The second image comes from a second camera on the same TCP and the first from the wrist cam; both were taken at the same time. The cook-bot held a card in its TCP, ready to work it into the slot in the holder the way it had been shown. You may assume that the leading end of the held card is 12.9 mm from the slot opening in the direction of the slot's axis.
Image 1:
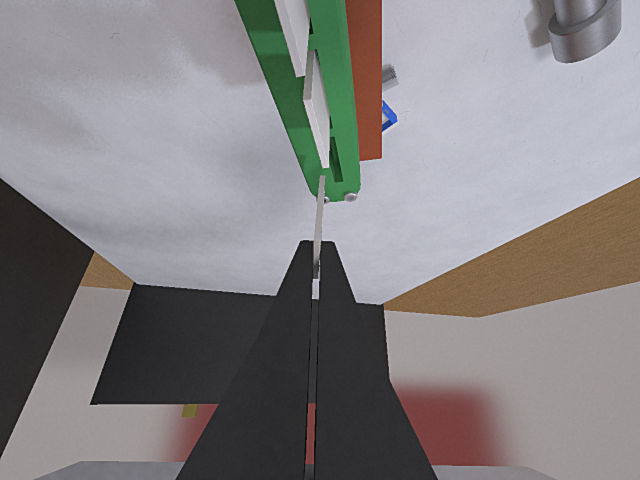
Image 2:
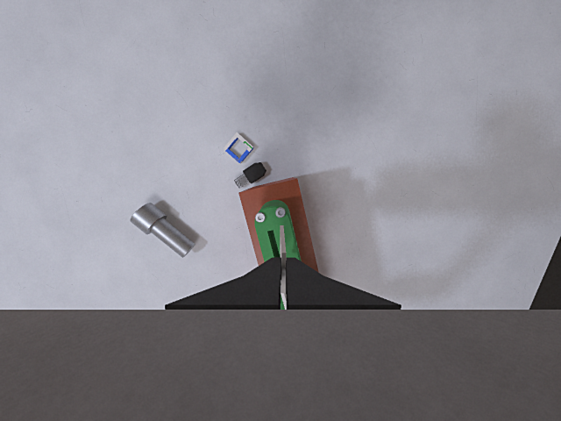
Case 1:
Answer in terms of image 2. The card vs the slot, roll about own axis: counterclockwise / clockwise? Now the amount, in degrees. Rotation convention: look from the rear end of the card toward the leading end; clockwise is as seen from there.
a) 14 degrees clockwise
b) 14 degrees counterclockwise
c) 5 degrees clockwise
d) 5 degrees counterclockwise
a
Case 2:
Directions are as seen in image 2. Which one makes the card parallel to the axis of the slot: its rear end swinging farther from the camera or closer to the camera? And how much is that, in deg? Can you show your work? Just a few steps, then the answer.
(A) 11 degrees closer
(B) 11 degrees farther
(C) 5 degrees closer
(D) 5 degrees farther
Leading end at (281, 242)
30 mm back along its center line: (283, 271)
If it were straight, that would be at (281, 260)
The difference has a component of 11.0 px farther from the camera
At about 1.9 px/mm, that's 11.0 / 1.9 = 5.8 mm
Its rear end leans asin(5.8 / 30) = 11° that way, so its leading end points closer to the camera
Final answer: A
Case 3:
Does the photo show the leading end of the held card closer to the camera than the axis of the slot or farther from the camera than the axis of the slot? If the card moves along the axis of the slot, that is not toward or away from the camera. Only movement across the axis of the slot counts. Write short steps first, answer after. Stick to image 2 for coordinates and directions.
Image 2: leading end at (281, 242), slot at (274, 248)
Image 1: leading end at (321, 198), slot at (334, 162)
Let g be the gap along the axis, d the offset away from image 2's camera, and s the offset to the right in image 2
s ≈ 4.2 mm
In image 2 it looks -3.9 mm out along the axis: 0.32 g + 0.95 d - 0.04 s = -3.9
In image 1 it looks 14.6 mm out along the axis: 0.72 g - 0.68 d - 0.11 s = 14.6
Solving: g = 13.1 mm, d = -8.3 mm
Final answer: closer
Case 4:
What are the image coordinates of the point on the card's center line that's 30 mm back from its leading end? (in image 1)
(316, 257)
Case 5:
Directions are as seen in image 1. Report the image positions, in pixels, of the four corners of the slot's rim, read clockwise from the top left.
(323, 137), (334, 136), (343, 181), (334, 182)
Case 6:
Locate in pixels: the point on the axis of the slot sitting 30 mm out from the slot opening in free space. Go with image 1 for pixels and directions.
(334, 224)
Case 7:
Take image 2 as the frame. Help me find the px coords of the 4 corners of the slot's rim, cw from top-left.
(267, 231), (273, 229), (282, 265), (276, 266)
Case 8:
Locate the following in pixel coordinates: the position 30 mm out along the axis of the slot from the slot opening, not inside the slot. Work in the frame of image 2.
(272, 265)
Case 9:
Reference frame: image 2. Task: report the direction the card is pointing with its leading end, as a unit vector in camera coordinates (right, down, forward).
[-0.04, -0.35, 0.93]
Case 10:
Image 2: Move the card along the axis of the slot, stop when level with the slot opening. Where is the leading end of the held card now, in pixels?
(281, 237)
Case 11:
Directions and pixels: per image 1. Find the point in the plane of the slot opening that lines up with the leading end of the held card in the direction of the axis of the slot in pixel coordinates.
(322, 174)
